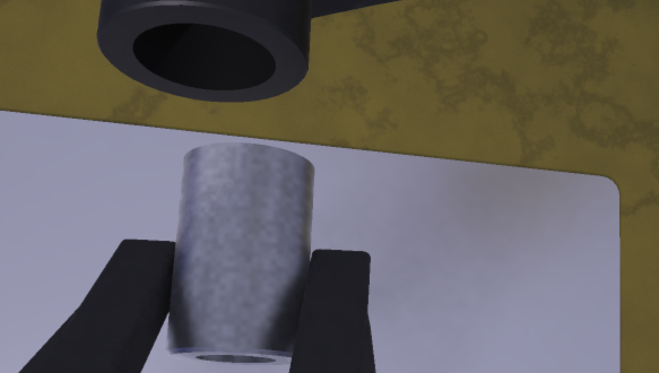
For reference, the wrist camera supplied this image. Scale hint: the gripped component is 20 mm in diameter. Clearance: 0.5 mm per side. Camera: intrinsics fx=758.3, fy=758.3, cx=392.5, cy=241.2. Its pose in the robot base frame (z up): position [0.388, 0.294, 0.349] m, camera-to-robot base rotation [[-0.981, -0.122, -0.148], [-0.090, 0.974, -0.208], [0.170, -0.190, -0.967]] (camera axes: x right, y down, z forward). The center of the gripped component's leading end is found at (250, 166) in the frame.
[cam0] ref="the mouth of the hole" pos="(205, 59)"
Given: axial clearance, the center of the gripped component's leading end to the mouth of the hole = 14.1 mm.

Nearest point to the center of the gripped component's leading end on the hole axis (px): (197, 148)
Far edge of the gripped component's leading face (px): (246, 186)
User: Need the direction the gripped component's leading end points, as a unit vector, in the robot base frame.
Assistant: [0.06, -1.00, -0.05]
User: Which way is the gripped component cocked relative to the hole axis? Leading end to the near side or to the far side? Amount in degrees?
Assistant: 0.0 degrees
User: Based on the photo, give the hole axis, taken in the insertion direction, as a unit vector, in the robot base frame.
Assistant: [0.06, -1.00, -0.05]
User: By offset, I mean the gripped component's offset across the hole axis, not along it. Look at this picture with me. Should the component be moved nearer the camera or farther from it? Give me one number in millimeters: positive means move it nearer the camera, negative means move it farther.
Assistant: +6 mm
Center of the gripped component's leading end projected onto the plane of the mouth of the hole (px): (256, 83)
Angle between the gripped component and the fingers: 46.3 degrees
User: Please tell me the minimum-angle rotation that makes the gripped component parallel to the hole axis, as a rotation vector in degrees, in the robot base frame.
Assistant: [0, 0, 0]
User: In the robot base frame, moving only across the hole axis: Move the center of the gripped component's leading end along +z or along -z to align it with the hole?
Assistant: +z
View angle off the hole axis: 63.2 degrees
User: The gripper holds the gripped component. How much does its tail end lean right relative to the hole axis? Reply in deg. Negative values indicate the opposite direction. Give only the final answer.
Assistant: 0.0
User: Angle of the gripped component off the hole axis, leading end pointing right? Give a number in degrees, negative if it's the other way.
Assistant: 0.0
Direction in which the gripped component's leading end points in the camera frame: [0.02, -0.97, 0.25]
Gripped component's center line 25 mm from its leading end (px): (238, 327)
